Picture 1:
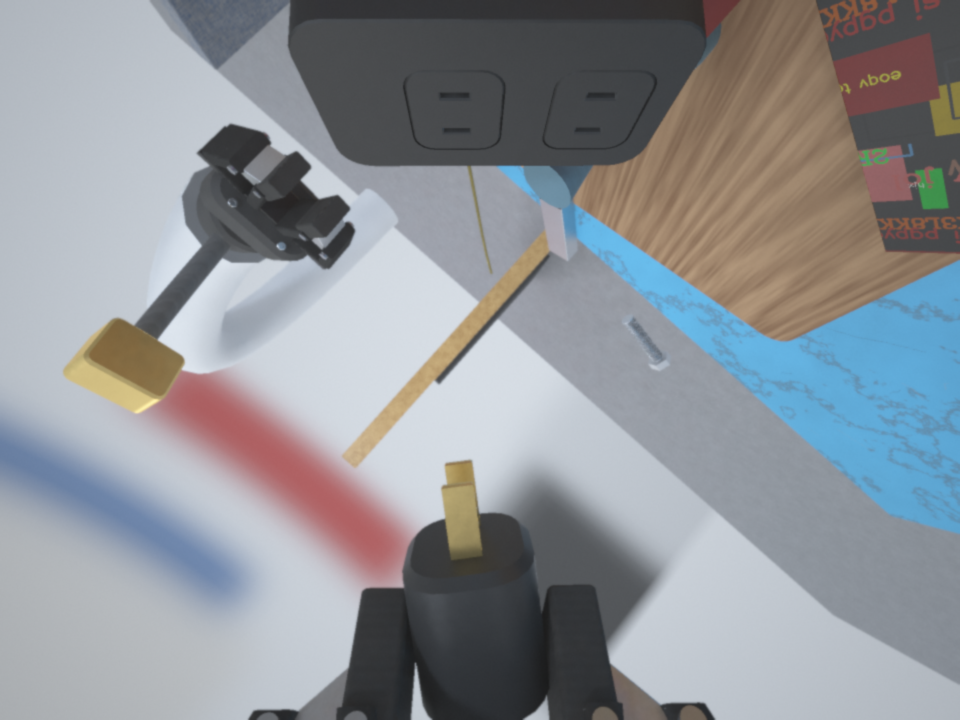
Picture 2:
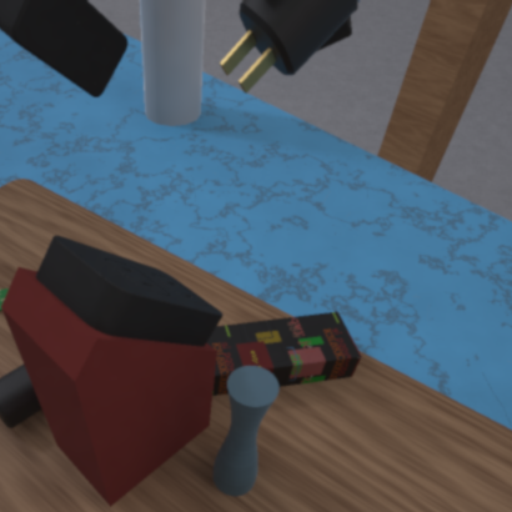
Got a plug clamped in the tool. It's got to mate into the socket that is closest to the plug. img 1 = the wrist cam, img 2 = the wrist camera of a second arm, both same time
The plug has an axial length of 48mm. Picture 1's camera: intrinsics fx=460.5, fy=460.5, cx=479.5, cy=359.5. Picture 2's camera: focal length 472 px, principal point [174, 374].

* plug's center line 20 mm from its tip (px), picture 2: [272, 35]
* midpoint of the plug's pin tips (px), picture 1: [457, 471]
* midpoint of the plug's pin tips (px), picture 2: [232, 79]
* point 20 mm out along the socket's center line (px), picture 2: [159, 235]
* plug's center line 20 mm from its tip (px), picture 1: [469, 560]
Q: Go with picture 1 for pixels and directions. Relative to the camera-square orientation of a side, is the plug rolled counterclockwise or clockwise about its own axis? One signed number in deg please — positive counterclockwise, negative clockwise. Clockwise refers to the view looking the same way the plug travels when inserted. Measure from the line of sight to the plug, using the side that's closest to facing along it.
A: 4
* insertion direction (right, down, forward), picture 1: [-0.01, -0.99, 0.14]
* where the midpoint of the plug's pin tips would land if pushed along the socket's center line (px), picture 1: [455, 103]
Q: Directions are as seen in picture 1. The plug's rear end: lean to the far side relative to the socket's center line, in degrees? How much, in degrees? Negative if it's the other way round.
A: 15
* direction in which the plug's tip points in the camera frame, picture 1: [-0.13, -0.98, -0.13]
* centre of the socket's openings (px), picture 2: [137, 277]
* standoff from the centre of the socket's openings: 8.53 cm
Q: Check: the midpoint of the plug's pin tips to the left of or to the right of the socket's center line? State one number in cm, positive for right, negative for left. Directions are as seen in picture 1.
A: 0.00
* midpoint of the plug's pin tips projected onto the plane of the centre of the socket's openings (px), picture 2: [131, 272]
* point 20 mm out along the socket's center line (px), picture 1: [456, 191]
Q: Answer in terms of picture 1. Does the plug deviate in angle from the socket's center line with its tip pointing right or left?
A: left
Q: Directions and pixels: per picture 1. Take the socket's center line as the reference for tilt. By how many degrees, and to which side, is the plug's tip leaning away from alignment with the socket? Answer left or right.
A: 7 degrees, left
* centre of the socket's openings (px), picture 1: [456, 114]
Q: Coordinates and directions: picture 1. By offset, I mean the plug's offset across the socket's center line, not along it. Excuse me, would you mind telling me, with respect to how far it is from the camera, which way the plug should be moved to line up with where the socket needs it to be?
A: Farther from the camera
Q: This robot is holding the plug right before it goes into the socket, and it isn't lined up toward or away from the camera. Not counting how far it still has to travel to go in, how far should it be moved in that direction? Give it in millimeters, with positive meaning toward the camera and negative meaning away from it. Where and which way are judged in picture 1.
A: -4.1 mm
